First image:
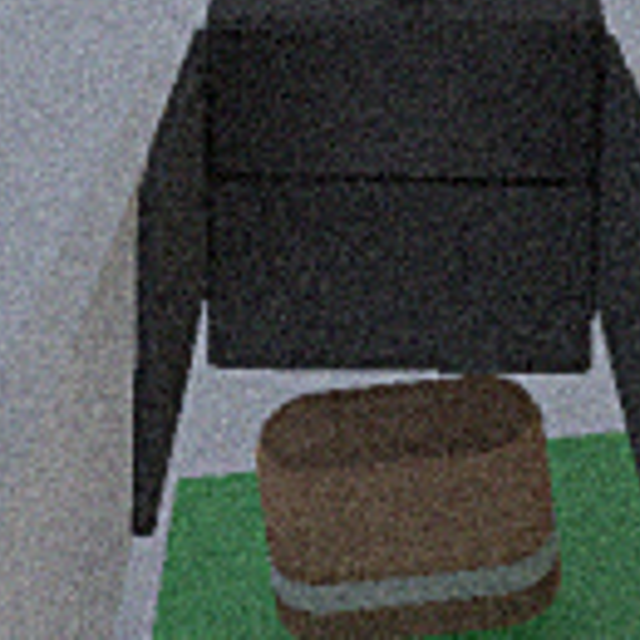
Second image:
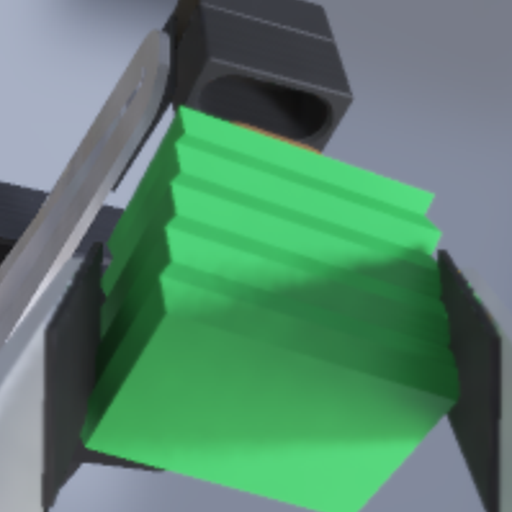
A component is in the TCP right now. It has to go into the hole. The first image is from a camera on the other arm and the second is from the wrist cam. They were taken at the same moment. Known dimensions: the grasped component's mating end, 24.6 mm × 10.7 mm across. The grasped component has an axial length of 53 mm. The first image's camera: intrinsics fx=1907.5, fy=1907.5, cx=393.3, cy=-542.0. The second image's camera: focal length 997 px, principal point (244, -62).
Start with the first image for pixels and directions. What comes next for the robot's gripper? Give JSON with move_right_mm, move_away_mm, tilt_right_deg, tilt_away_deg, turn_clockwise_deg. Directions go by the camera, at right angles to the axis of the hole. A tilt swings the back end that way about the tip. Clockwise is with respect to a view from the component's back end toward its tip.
{"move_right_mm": 0.0, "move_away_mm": 2.4, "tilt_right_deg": -8, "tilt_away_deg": 3, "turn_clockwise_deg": 0}

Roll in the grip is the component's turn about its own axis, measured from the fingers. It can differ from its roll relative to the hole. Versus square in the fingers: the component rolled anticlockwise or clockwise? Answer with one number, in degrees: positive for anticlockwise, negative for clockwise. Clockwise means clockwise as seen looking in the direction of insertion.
-23
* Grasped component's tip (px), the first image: (396, 420)
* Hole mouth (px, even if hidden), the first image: (399, 306)
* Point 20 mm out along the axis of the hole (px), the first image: (394, 511)
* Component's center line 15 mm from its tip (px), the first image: (417, 578)
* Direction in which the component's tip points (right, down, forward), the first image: [-0.12, -0.98, -0.16]
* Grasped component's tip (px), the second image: (266, 154)
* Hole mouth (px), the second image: (264, 111)
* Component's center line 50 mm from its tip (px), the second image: (266, 402)
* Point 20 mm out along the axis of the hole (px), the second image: (280, 188)
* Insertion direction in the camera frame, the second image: [-0.12, -0.52, 0.85]
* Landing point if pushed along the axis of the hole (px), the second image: (259, 120)
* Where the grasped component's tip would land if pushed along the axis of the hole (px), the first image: (398, 324)

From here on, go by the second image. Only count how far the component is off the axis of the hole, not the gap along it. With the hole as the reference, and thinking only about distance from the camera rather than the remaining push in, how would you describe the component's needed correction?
Closer to the camera

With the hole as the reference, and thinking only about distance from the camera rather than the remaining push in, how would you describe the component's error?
Further from the camera than the target
